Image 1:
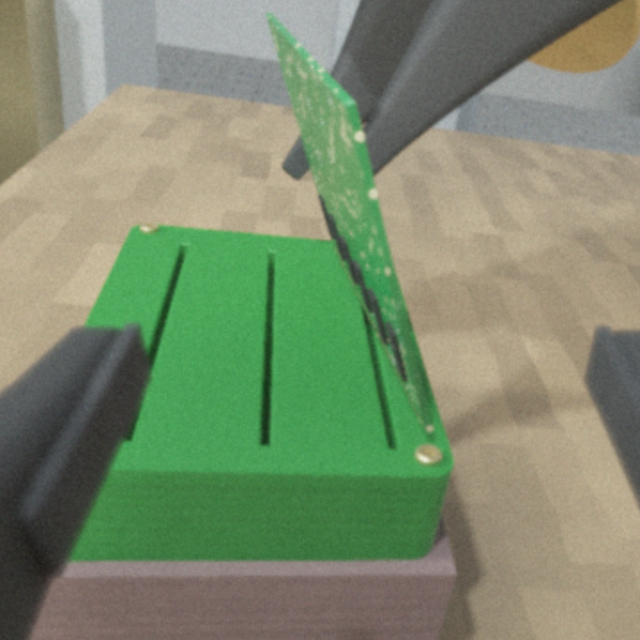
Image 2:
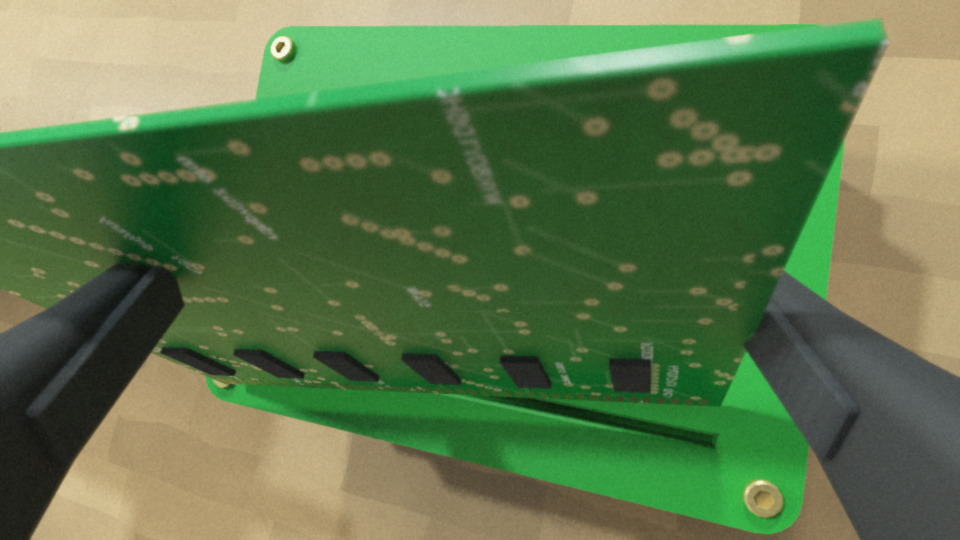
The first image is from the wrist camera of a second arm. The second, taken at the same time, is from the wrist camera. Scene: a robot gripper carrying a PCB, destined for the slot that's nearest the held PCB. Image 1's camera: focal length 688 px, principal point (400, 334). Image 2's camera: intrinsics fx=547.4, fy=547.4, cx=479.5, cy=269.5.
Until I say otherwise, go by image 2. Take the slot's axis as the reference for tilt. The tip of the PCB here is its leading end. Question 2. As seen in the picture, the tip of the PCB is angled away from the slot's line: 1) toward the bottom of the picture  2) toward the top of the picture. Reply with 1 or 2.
1
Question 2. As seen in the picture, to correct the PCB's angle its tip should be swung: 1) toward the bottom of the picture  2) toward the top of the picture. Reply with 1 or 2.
2
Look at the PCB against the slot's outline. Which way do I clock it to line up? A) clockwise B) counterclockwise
A
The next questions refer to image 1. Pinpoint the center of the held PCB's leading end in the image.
(372, 320)
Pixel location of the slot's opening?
(370, 332)
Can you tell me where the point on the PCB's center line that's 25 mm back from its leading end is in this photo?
(349, 235)
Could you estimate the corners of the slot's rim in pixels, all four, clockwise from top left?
(352, 260), (359, 261), (398, 442), (388, 442)
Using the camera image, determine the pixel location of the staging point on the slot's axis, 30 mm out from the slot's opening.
(388, 225)
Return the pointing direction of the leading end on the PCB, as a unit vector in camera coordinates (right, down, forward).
[0.19, 0.79, 0.58]
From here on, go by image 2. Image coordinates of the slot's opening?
(447, 387)
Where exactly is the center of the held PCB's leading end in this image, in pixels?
(439, 389)
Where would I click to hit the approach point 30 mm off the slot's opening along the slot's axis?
(368, 411)
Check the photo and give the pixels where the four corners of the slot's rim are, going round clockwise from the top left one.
(251, 341), (705, 434), (703, 447), (249, 351)
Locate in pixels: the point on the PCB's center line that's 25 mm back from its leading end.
(380, 339)
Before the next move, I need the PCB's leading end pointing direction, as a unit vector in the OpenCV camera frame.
[0.26, 0.46, 0.85]
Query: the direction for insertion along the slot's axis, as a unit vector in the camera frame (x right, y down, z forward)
[0.29, 0.10, 0.95]
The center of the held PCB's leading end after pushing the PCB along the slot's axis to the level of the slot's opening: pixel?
(447, 387)
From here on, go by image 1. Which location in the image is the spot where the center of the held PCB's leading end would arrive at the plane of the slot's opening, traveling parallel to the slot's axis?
(370, 333)
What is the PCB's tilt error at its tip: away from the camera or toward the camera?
The tip is off by 7° away from the camera.
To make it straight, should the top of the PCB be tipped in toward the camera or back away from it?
It should be tipped 7 degrees back away from the camera.
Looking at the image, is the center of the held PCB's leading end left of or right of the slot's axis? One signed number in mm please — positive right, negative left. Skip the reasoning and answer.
0.0
